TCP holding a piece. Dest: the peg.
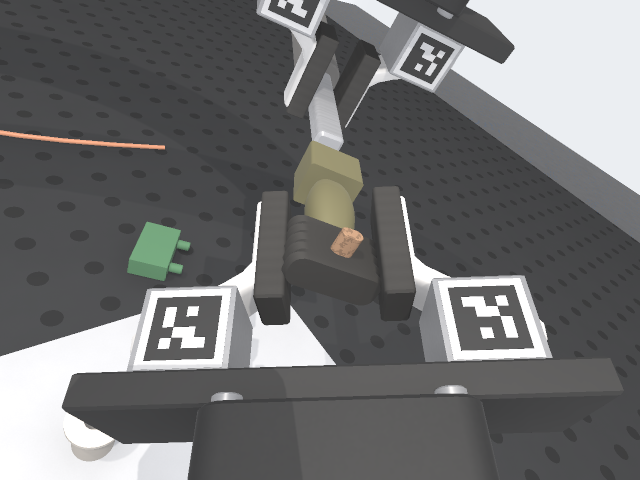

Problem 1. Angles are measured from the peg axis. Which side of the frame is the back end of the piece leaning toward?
Left
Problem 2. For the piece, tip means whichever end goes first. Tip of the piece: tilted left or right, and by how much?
Right by 2°
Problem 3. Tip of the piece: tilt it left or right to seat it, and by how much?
Left by 2°
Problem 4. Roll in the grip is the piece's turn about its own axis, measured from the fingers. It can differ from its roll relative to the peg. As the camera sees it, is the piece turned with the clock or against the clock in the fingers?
with
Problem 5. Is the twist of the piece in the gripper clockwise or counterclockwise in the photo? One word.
clockwise
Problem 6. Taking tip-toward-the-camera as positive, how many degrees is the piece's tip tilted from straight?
-7 degrees
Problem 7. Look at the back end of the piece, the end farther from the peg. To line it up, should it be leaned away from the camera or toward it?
Away
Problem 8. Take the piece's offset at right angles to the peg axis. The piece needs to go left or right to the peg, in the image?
Right
